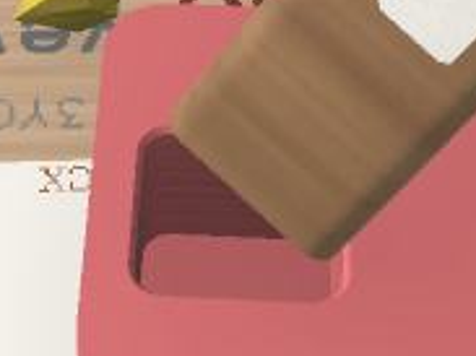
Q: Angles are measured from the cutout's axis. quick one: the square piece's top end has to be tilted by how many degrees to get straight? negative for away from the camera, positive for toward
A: +7°
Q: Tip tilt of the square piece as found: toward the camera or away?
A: As found, the tip is tilted 7° toward the camera.
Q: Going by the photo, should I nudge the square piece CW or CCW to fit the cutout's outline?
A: Nudge it 29° CCW.
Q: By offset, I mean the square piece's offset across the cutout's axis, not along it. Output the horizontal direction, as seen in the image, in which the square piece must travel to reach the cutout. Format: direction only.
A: left
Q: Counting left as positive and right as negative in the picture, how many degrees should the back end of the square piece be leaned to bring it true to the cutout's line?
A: 30°
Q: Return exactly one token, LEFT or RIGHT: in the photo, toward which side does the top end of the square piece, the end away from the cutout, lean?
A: RIGHT
